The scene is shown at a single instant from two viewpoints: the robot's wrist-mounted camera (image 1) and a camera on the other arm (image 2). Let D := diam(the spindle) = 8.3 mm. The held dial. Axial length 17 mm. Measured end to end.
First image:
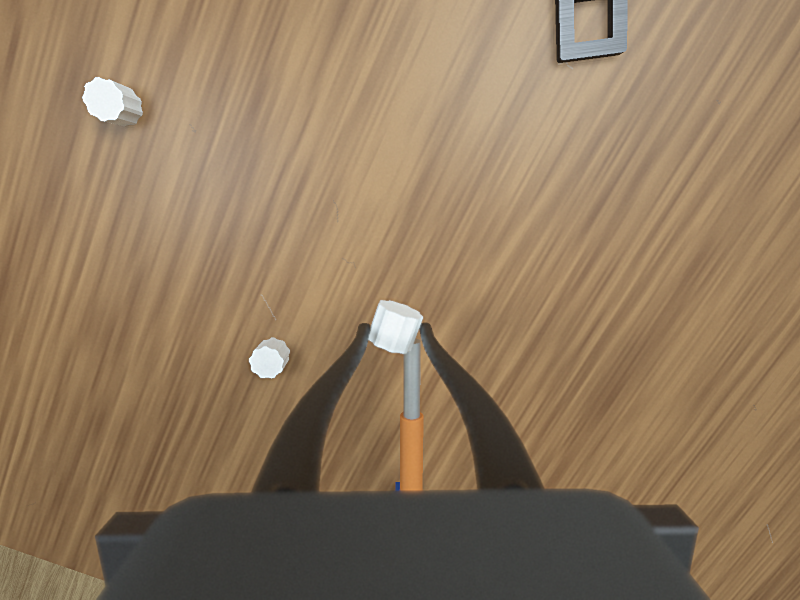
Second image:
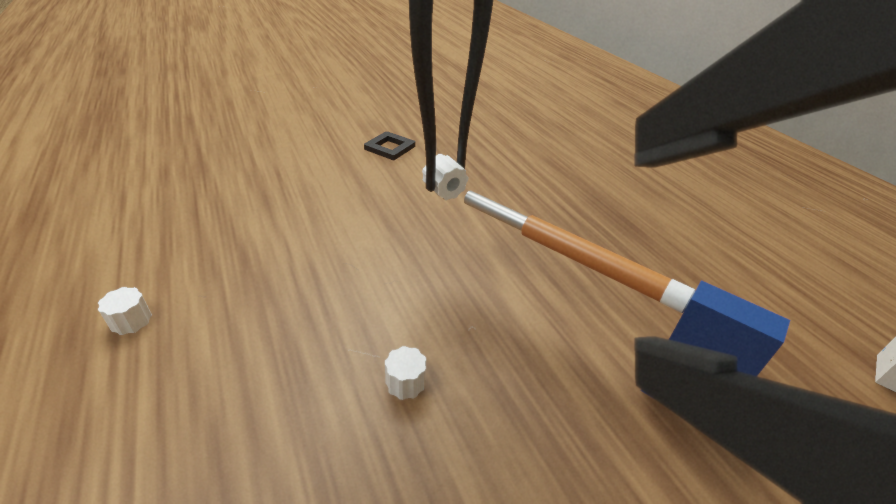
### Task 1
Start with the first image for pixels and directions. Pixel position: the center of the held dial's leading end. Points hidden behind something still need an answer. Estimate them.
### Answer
[388, 343]

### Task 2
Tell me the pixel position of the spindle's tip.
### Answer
[412, 341]

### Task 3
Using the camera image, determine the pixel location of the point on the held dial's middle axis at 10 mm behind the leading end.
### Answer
[396, 323]

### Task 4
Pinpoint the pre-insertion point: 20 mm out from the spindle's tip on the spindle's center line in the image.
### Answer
[412, 300]

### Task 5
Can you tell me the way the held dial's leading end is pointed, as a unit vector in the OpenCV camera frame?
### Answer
[-0.32, 0.92, 0.24]

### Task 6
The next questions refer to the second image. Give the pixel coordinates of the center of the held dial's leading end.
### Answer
[453, 184]

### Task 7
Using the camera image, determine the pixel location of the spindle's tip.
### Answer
[468, 197]

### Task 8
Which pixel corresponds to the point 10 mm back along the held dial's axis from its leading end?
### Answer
[443, 176]

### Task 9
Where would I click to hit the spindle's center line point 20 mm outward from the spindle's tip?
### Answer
[441, 184]

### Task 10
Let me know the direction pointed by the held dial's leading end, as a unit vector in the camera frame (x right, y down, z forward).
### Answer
[0.54, 0.57, -0.62]

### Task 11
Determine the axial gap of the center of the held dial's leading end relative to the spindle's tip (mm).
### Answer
3

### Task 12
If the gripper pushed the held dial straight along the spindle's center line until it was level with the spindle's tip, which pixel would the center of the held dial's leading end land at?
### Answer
[458, 186]

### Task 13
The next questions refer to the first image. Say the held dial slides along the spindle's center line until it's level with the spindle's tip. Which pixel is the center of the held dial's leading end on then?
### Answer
[389, 350]

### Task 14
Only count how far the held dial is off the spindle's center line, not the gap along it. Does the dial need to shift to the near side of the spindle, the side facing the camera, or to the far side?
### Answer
far

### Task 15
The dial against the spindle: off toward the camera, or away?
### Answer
toward the camera

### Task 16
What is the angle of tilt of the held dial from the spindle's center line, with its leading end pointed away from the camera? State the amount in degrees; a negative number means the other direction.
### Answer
0.3

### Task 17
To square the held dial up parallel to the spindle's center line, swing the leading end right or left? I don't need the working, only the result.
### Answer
Right

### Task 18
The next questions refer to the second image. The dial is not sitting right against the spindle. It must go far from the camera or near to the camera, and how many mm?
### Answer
Far from the camera, by 16 mm.

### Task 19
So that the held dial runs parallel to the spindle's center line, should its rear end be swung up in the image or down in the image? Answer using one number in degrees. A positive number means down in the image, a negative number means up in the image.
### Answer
11.8

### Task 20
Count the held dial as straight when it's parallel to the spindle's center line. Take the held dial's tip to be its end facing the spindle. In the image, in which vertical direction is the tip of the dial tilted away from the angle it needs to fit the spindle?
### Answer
Down
